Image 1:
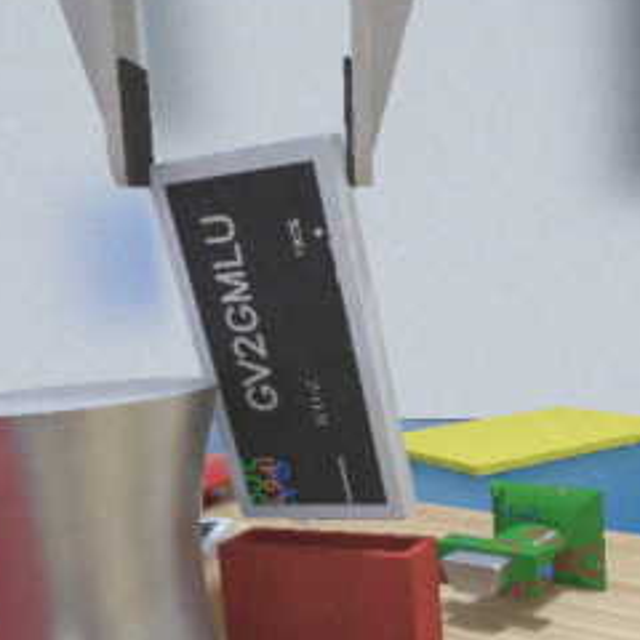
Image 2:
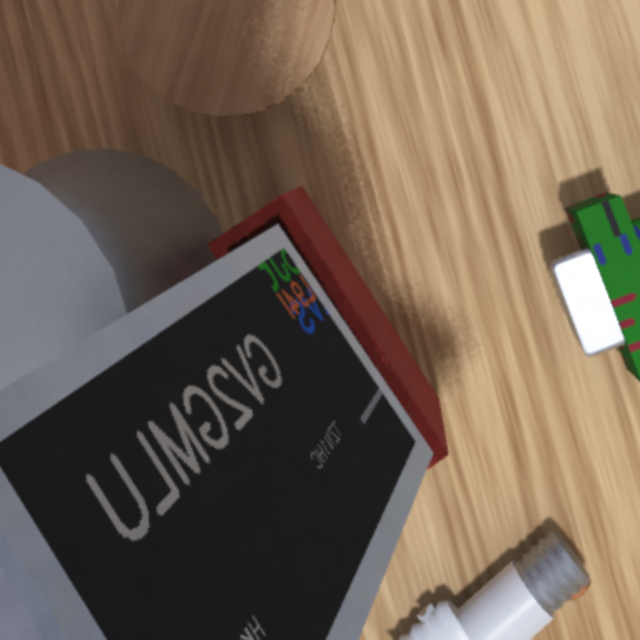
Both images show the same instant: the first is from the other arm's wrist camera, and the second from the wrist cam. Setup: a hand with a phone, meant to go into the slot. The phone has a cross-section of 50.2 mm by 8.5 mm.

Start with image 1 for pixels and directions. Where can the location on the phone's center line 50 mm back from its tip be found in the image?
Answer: (286, 341)
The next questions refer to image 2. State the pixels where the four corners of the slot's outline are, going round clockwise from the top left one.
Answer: (226, 248), (277, 214), (428, 451), (377, 486)
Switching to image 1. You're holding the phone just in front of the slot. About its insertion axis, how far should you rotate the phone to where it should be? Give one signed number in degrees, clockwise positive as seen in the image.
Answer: +2°
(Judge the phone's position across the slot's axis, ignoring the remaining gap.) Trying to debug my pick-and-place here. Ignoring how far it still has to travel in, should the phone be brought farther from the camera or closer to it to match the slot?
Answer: Closer
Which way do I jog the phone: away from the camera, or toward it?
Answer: toward
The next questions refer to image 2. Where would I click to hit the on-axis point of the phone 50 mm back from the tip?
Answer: (241, 462)
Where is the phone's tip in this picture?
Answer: (337, 347)
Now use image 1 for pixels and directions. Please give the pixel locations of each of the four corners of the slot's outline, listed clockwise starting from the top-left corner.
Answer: (230, 541), (254, 529), (422, 538), (404, 551)
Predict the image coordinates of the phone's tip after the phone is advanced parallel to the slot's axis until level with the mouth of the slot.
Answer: (330, 536)
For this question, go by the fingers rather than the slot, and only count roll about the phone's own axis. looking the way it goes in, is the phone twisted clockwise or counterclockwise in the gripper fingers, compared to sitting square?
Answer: clockwise
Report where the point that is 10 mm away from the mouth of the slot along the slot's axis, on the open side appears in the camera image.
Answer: (321, 504)
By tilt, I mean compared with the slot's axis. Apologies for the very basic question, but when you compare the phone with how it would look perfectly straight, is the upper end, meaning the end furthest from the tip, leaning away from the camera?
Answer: No
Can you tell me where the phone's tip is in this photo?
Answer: (328, 513)
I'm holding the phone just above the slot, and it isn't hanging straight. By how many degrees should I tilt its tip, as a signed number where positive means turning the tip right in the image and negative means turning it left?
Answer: -8°
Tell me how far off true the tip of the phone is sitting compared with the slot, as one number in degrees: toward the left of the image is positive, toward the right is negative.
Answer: -8°
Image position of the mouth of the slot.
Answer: (324, 539)
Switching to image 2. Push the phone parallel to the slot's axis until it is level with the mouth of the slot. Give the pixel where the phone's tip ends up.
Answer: (339, 340)
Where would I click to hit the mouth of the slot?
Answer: (326, 348)
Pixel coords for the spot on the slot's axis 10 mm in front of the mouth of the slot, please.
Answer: (322, 360)
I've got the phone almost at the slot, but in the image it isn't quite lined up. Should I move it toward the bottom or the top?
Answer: bottom
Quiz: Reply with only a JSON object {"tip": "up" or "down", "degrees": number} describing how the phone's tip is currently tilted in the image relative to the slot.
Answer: {"tip": "up", "degrees": 7}
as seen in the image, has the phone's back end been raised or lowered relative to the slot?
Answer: it's been lowered.
